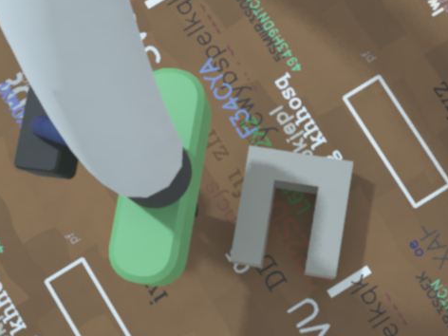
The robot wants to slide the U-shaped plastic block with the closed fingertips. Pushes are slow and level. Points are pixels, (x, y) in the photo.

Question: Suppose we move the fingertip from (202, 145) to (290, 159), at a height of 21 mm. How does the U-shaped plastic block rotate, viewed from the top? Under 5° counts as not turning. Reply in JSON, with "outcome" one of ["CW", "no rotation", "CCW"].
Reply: {"outcome": "CW"}

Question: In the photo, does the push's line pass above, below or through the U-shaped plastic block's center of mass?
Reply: Above it

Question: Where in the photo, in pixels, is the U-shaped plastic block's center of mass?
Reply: (293, 207)

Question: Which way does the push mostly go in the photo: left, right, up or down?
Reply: right
